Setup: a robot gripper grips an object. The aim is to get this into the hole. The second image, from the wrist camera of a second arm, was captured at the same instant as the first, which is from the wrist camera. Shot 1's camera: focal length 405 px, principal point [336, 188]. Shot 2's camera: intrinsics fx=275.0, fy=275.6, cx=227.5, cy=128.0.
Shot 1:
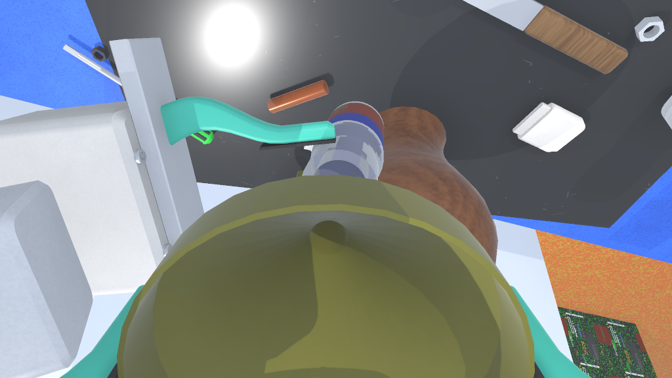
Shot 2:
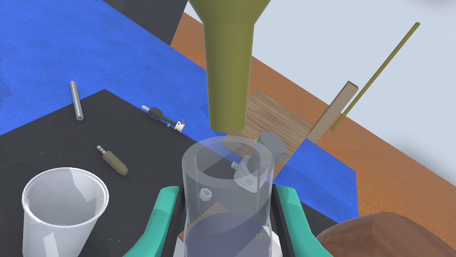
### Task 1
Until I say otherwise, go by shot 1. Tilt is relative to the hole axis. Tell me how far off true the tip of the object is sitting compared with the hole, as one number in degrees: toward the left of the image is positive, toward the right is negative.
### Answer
7°

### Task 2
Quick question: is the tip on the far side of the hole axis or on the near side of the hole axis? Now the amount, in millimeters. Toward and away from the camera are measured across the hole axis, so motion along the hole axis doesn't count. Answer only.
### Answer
far side, 0.6 mm

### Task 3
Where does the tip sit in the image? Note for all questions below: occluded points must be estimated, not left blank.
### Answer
[328, 199]

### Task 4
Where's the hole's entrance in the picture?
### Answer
[338, 186]

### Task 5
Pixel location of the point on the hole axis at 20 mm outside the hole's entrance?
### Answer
[331, 212]

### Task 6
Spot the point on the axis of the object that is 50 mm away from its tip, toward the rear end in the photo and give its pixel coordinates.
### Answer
[328, 306]

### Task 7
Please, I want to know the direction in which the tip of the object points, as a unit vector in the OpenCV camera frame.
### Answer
[-0.01, -0.37, 0.93]

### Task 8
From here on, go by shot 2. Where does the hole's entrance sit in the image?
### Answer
[227, 158]

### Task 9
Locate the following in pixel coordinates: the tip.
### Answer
[227, 126]

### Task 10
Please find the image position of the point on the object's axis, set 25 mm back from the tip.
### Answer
[228, 17]

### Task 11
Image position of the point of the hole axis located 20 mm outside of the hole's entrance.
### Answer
[227, 88]

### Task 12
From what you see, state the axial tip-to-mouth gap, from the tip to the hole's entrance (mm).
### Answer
10.8 mm

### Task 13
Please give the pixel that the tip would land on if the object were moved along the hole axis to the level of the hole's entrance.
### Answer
[227, 162]

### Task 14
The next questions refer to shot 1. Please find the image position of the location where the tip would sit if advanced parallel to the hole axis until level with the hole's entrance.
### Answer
[333, 186]
